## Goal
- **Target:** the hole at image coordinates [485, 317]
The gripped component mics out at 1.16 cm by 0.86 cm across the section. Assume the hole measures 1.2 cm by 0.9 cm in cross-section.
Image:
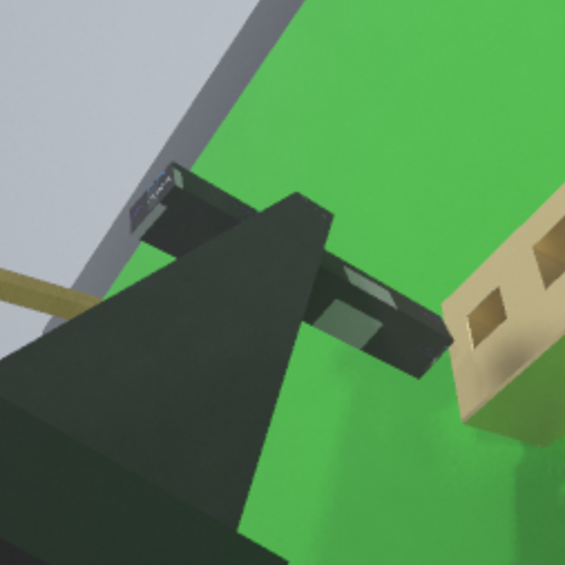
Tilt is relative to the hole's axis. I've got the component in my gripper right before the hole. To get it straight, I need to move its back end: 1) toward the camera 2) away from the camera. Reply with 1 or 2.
2

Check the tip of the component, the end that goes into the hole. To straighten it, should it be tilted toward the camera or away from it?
Toward the camera

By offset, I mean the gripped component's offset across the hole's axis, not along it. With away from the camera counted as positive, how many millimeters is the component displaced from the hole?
1.9 mm

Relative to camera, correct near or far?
Near

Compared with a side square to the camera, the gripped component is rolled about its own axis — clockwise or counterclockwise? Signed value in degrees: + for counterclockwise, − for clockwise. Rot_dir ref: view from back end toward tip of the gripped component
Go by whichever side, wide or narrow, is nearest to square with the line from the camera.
-24

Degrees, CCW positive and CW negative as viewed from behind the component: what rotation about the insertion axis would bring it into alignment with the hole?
-16°

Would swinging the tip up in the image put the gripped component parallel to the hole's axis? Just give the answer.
Yes
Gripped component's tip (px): (430, 347)
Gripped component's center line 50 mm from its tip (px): (249, 249)
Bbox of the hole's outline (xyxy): [466, 286, 506, 348]
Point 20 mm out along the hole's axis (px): (415, 290)
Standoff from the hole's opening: 10.4 mm
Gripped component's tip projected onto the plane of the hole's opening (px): (466, 359)
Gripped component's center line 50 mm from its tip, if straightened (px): (221, 276)
